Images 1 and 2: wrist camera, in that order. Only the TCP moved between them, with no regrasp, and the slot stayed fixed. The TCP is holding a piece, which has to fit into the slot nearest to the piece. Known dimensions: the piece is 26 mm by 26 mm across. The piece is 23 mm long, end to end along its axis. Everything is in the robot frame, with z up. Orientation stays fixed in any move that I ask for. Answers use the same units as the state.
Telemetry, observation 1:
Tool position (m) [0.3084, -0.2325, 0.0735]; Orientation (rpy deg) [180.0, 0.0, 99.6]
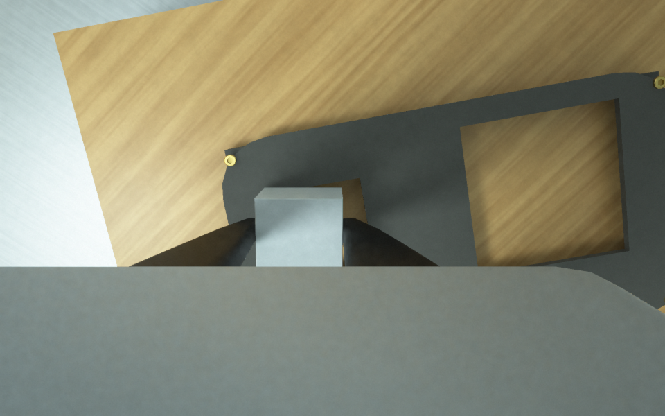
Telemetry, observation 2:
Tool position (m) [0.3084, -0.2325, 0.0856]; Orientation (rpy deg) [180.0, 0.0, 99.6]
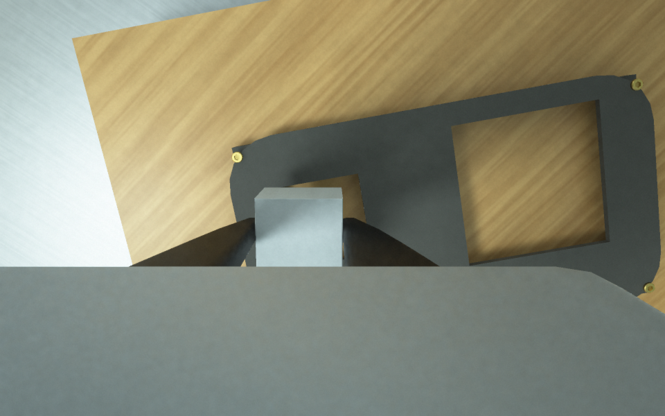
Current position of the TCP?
[0.3084, -0.2325, 0.0856]
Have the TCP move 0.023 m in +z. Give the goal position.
[0.3084, -0.2325, 0.1086]
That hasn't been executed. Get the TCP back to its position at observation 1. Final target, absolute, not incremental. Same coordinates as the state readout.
[0.3084, -0.2325, 0.0735]
